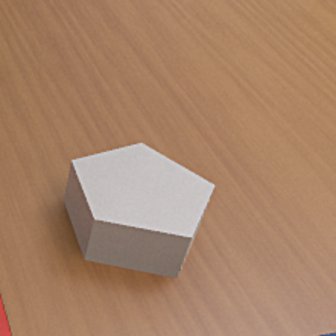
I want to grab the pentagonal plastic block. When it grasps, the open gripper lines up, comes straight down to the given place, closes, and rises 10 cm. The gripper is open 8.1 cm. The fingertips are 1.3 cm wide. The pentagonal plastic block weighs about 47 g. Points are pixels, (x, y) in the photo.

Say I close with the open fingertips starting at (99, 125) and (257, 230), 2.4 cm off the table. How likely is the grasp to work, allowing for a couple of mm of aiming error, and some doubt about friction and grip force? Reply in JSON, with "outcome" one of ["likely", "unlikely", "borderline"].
{"outcome": "borderline"}
